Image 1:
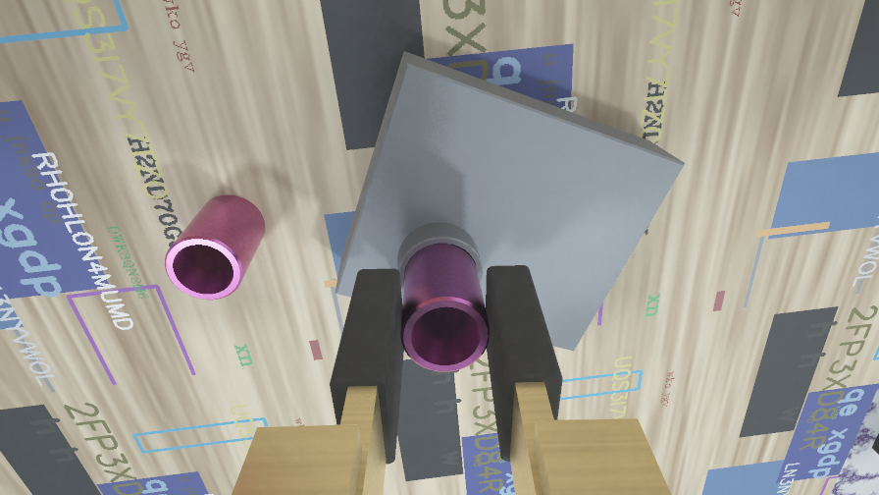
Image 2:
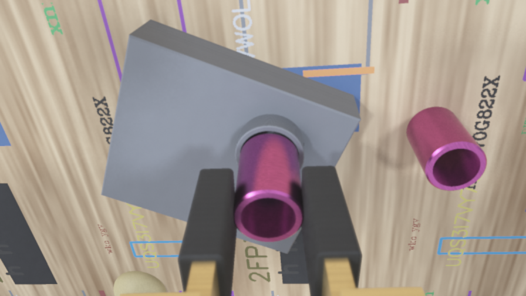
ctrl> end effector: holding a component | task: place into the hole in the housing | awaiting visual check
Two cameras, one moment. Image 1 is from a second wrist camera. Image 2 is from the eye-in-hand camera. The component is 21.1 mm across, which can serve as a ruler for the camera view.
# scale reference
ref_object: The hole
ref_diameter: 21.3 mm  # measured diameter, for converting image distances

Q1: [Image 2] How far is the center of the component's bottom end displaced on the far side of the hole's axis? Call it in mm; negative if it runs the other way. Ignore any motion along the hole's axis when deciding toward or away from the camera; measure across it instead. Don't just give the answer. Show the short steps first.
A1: Image 2: leading end at (269, 158), hole at (269, 157)
Image 1: leading end at (441, 277), hole at (440, 275)
Let g be the gap along the axis, d the offset away from image 2's camera, and s the offset to the right in image 2
s ≈ 0.0 mm
In image 2 it looks 0.6 mm out along the axis: 0.52 g + 0.85 d = 0.6
In image 1 it looks 0.5 mm out along the axis: 0.53 g - 0.83 d - 0.2 s = 0.5
Solving: g = 1.0 mm, d = 0.1 mm
So: 0.1

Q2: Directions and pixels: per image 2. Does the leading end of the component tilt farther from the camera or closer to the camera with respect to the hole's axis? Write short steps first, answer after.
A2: If it were straight, the component would be seen about 32° from end-on
It's seen about 36° from end-on
Its back end leans 36 - 32 = 4° farther from the camera, so its leading end points closer to the camera
So: Closer

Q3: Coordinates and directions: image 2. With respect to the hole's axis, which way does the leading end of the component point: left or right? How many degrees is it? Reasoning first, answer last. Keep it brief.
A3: Leading end at (269, 158)
30 mm back along its center line: (268, 218)
If it were straight, that would be at (262, 212)
The difference has a component of 6.1 px right
At about 3.42 px/mm, that's 6.1 / 3.42 = 1.8 mm
Its back end leans asin(1.8 / 30) = 3° that way, so its leading end points left
So: Left, 3°

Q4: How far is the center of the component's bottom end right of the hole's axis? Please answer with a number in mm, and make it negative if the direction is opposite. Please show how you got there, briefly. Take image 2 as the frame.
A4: Leading end at (269, 158), hole at (269, 157)
Gap along the axis ≈ 1.0 mm
Pushed straight in, it lands at (269, 157)
Its miss has a component of 0.0 px left
Scale that way ≈ 2.79 px/mm
Offset = 0.0 / 2.79 = 0.0 mm
So: 0.0

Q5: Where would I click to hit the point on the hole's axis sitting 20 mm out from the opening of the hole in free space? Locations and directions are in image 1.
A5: (447, 316)

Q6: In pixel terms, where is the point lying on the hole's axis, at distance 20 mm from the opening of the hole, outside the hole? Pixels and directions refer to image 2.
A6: (265, 190)

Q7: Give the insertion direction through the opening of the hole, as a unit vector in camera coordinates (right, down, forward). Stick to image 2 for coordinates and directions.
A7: [0.07, -0.51, 0.86]

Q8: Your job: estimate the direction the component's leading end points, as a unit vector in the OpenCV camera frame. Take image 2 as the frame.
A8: [0.02, -0.57, 0.82]

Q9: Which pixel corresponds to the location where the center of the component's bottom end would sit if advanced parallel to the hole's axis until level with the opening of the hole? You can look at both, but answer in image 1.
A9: (440, 275)

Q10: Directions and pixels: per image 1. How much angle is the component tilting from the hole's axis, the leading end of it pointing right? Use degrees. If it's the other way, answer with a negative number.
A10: 2

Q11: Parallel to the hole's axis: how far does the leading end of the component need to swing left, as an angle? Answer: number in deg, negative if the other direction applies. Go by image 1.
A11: 2
